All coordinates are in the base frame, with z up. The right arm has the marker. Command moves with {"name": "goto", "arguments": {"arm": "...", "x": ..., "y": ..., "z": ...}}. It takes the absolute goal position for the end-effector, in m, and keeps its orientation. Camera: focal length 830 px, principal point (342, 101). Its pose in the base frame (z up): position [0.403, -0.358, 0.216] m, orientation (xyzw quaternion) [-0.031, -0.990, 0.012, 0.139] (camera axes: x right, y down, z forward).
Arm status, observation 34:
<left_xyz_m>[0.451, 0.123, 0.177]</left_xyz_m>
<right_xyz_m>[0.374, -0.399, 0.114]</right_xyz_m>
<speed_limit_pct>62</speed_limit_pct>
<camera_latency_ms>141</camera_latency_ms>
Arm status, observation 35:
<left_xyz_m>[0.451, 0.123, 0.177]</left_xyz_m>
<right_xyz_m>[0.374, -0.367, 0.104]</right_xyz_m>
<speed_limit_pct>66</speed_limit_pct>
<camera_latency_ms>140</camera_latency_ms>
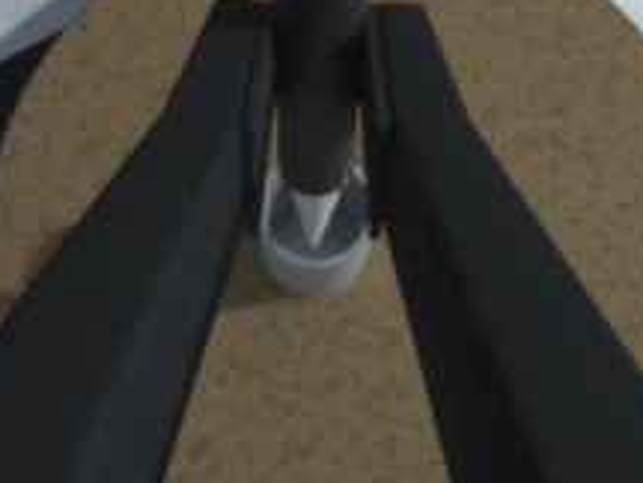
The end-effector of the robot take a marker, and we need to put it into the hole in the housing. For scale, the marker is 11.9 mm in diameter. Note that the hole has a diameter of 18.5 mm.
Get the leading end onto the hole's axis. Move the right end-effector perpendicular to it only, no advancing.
{"name": "goto", "arguments": {"arm": "right", "x": 0.373, "y": -0.373, "z": 0.102}}
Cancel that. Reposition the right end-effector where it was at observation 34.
{"name": "goto", "arguments": {"arm": "right", "x": 0.374, "y": -0.399, "z": 0.114}}
